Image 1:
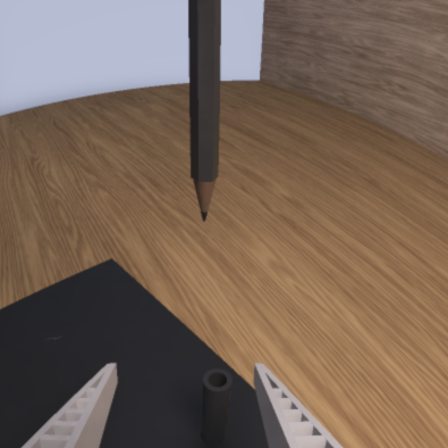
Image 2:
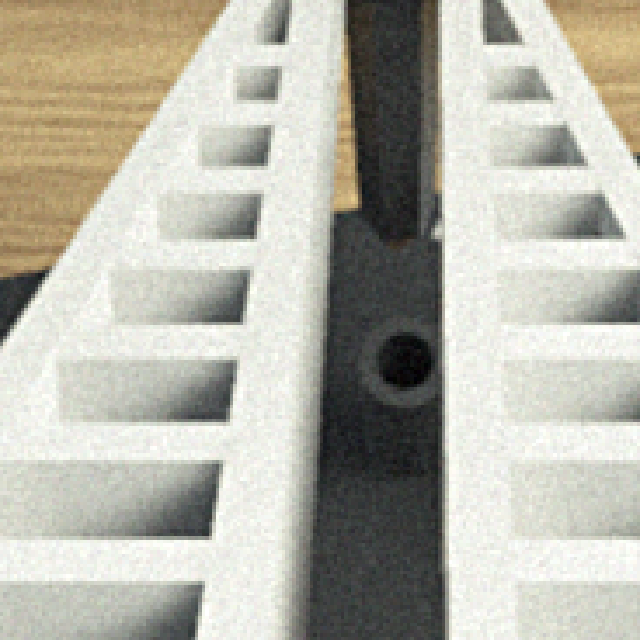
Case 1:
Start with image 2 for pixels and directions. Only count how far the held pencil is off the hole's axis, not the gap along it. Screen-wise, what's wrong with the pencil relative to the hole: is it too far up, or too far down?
It's too far down on the screen.

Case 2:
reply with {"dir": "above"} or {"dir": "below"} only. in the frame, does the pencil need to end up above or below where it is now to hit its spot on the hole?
{"dir": "above"}
